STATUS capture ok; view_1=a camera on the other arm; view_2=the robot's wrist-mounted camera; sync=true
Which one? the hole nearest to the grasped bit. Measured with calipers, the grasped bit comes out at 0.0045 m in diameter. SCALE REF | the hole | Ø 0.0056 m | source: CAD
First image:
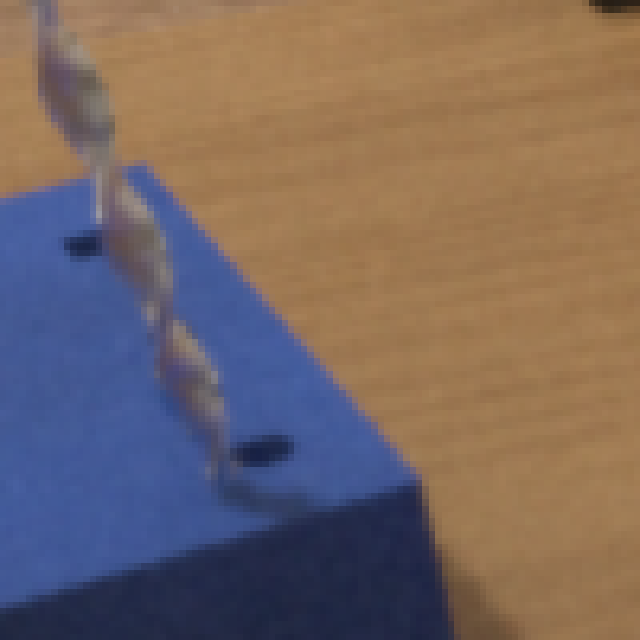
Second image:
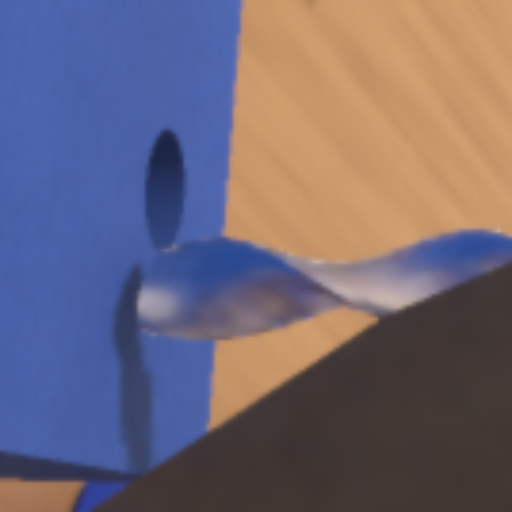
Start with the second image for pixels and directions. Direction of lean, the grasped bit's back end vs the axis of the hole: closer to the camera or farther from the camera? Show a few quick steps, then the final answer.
If it were straight, the grasped bit would be seen about 72° from end-on
It's seen about 67° from end-on
Its back end leans 72 - 67 = 5° closer to the camera, so its leading end points farther from the camera
So: Closer
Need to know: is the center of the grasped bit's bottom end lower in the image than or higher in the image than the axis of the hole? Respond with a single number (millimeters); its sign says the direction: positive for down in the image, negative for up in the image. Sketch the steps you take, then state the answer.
Leading end at [152, 290], hole at [165, 190]
Gap along the axis ≈ 1.2 mm
Pushed straight in, it lands at [125, 290]
Its miss has a component of 100.5 px down in the image
Scale that way ≈ 22.49 px/mm
Offset = 100.5 / 22.49 = 4.5 mm
So: +4.5
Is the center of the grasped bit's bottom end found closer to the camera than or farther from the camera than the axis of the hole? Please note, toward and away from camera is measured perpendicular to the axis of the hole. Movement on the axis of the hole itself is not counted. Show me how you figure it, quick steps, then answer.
The second image: leading end at [152, 290], hole at [165, 190]
The first image: leading end at [223, 477], hole at [261, 451]
Let g be the gap along the axis, d the offset away from the second image's camera, and s the offset downward in the second image
s ≈ 4.5 mm
In the second image it looks -0.3 mm out along the axis: 0.95 g + 0.3 d = -0.3
In the first image it looks -3.3 mm across the axis (right is positive): 0.96 d + 0.28 s = -3.3
Solving: g = 1.2 mm, d = -4.8 mm
So: Closer
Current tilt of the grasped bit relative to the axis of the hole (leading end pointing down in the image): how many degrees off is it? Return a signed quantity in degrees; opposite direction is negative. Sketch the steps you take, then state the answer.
Leading end at [152, 290]
10 mm back along its center line: [374, 283]
If it were straight, that would be at [380, 296]
The difference has a component of 13.3 px up in the image
At about 22.88 px/mm, that's 13.3 / 22.88 = 0.6 mm
Its back end leans asin(0.6 / 10) = 3° that way, so its leading end points down in the image
So: +3
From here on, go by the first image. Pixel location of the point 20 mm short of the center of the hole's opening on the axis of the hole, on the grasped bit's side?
[199, 211]
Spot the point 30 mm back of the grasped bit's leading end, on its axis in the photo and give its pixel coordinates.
[77, 102]
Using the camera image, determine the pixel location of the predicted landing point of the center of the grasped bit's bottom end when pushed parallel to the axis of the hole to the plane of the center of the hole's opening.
[226, 490]
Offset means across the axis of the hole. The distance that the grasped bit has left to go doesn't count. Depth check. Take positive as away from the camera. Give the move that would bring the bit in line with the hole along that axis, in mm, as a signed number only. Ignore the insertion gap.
+5.6
